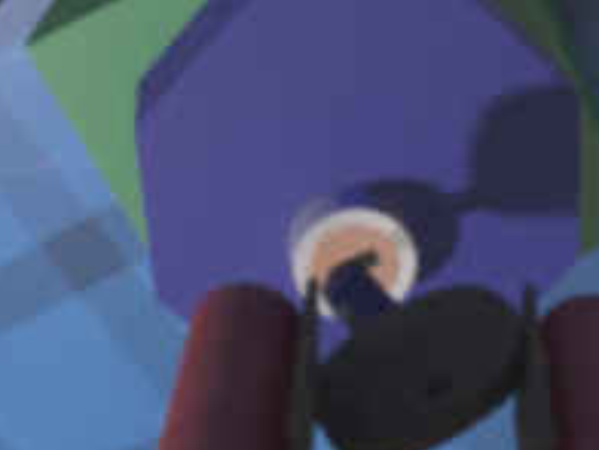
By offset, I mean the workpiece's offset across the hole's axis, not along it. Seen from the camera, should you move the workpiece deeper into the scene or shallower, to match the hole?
Deeper
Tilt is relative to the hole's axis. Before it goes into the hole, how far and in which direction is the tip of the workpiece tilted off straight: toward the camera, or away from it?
3° away from the camera
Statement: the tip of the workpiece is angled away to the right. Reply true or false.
false
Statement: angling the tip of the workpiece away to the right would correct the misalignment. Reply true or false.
true
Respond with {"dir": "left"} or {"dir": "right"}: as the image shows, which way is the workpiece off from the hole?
{"dir": "left"}
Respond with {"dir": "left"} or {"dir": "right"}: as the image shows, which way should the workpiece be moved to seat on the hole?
{"dir": "right"}
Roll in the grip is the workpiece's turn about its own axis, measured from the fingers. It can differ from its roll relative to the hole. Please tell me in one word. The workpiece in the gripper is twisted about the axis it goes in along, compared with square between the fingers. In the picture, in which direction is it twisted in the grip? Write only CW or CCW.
CCW
